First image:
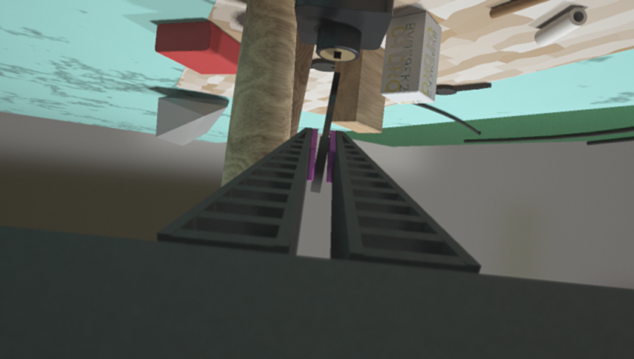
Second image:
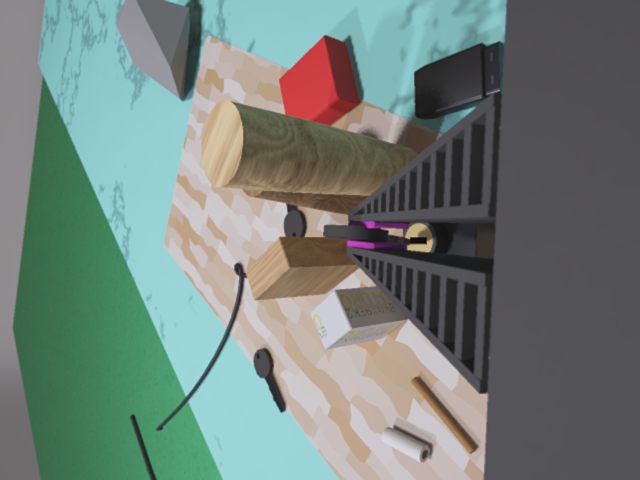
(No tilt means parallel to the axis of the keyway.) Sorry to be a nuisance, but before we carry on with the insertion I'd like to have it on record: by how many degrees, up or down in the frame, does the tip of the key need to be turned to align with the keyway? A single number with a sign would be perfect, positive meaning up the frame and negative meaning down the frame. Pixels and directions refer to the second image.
+4°
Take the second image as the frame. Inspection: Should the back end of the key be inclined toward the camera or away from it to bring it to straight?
The back end should be inclined 13° away from the camera.
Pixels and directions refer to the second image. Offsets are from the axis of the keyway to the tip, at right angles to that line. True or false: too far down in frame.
True
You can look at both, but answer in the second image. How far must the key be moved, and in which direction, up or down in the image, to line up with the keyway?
0.6 mm up
